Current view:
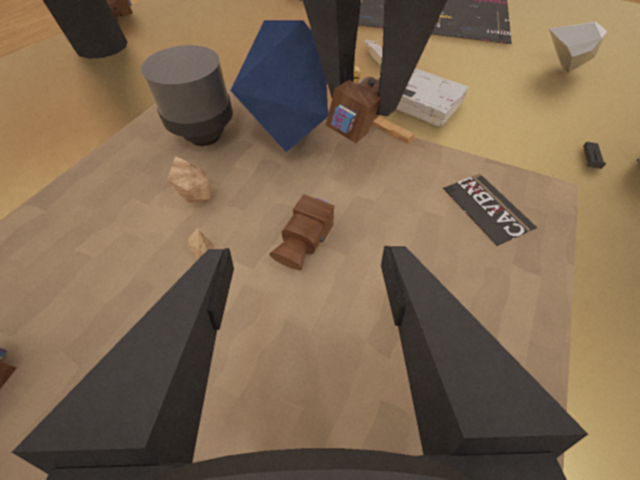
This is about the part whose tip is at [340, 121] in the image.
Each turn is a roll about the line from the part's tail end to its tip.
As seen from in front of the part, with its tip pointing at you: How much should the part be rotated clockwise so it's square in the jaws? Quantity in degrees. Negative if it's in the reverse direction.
-16
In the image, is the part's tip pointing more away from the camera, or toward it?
Toward
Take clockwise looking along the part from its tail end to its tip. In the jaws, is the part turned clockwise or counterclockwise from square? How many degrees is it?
Counterclockwise, 16°
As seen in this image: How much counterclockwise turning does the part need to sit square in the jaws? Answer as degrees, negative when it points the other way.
16
